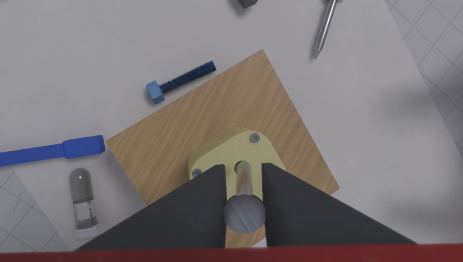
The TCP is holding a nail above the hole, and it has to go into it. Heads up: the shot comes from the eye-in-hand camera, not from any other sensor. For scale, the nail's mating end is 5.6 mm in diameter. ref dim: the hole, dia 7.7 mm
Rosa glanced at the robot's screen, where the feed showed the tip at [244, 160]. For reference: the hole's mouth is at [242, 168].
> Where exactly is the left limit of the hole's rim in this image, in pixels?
[234, 169]
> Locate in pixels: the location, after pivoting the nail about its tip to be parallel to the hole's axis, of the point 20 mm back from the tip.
[254, 169]
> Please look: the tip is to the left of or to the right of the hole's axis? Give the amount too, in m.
0.0019 m left
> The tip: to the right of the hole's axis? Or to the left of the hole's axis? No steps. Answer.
Left
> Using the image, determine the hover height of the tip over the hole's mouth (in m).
0.0136
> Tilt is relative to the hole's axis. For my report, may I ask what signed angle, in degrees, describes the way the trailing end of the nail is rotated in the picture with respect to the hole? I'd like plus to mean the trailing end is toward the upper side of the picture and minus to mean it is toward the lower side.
-10.6°
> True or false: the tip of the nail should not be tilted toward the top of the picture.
True
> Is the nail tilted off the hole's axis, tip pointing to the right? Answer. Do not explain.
Yes
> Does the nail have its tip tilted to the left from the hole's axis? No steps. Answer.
No
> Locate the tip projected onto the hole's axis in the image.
[248, 174]
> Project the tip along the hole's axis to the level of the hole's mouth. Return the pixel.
[238, 156]
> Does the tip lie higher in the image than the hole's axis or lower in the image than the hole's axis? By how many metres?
0.0059 m higher
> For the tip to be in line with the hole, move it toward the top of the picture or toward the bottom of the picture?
Down
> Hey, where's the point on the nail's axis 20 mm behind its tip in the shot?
[244, 179]
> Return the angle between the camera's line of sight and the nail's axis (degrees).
19.8
